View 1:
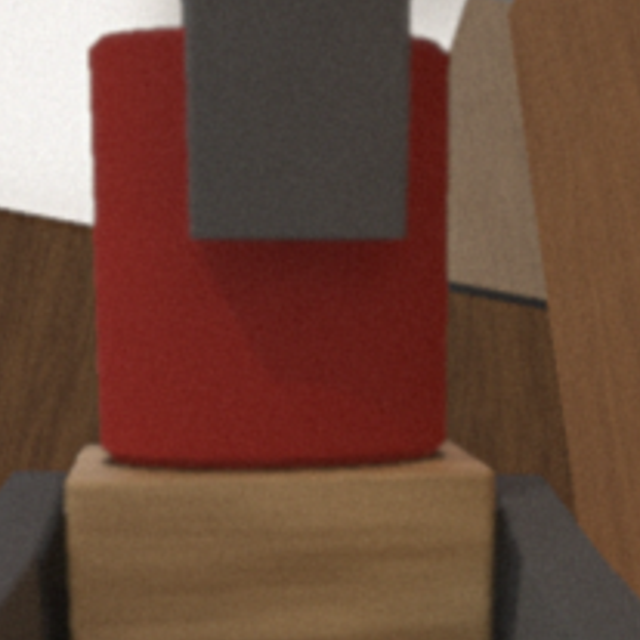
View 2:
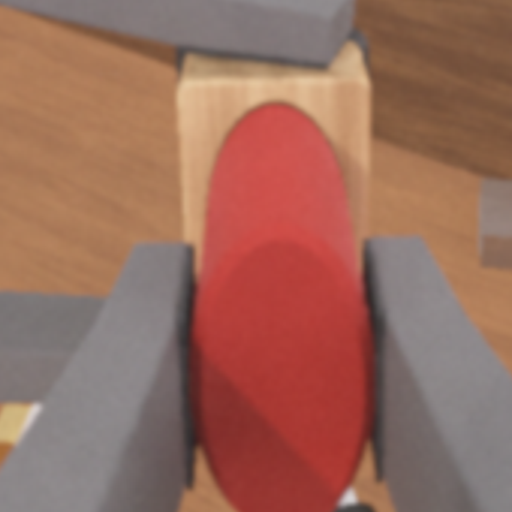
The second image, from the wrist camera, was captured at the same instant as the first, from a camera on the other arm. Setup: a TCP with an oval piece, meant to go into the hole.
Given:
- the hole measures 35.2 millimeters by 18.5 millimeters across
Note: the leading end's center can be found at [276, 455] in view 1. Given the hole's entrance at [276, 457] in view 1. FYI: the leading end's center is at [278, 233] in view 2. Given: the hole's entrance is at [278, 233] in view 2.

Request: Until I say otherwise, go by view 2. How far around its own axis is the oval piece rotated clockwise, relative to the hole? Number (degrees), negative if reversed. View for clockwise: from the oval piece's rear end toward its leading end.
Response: 0
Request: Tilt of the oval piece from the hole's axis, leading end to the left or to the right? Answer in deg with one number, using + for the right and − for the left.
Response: 0
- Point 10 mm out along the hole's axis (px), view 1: [275, 358]
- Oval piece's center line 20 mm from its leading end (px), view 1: [274, 255]
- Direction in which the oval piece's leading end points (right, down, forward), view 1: [0.00, 0.99, 0.17]
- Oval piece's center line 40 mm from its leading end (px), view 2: [283, 391]
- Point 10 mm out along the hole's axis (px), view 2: [279, 265]
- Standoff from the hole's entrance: 0.1 mm
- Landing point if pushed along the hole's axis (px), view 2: [278, 233]
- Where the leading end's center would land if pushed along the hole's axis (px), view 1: [276, 457]
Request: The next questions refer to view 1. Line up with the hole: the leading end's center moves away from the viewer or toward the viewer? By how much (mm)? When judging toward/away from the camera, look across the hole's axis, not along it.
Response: 0.0 mm
